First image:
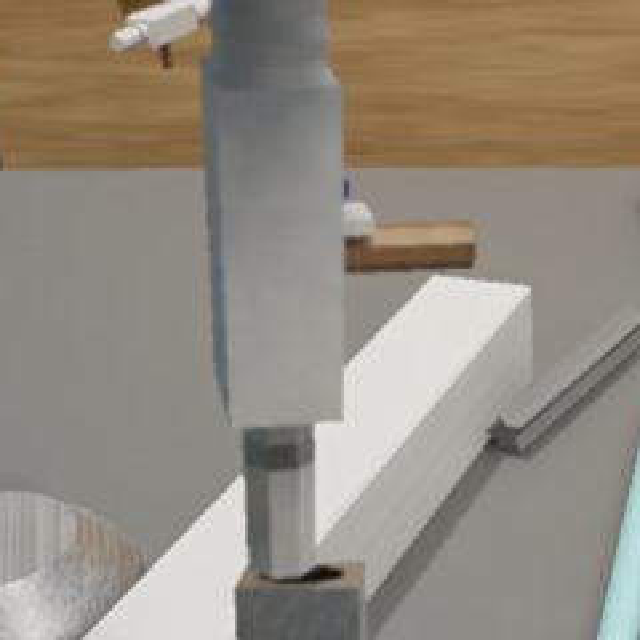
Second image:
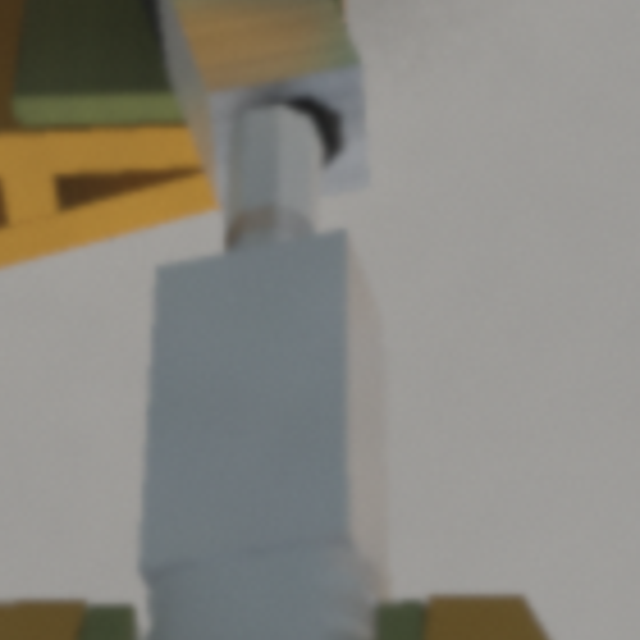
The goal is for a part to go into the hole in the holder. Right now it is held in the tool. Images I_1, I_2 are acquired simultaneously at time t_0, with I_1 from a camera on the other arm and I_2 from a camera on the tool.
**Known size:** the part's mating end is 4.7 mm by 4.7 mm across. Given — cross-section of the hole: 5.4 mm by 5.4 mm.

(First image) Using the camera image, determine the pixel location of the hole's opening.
(301, 573)
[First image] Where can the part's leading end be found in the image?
(281, 562)
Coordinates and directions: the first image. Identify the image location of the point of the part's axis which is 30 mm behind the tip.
(269, 124)
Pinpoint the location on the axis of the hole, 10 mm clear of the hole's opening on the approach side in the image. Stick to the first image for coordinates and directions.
(297, 434)
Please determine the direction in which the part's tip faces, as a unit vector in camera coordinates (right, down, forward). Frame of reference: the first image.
[-0.03, 0.85, 0.53]
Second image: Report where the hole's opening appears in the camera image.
(291, 141)
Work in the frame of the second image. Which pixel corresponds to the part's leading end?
(274, 138)
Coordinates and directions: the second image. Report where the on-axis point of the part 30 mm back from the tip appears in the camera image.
(267, 549)
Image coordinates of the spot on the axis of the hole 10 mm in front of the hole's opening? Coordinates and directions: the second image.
(338, 254)
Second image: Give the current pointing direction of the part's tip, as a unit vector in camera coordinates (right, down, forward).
[-0.07, -0.77, 0.64]
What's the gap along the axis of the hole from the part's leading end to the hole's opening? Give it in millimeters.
1.1 mm
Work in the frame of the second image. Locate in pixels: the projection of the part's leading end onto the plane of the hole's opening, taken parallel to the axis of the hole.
(270, 127)
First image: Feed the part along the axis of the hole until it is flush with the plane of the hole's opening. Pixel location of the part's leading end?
(282, 577)
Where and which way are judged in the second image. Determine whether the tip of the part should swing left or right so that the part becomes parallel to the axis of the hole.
Left
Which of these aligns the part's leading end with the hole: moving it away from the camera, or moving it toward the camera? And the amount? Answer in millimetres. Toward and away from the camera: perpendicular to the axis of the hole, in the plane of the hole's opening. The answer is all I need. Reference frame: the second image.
Away, 1.5 mm
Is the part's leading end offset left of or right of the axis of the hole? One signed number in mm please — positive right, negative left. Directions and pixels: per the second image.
-0.8
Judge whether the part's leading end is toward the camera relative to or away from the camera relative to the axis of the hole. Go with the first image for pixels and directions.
Toward
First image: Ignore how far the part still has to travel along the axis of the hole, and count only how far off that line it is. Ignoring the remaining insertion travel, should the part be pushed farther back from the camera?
Yes.
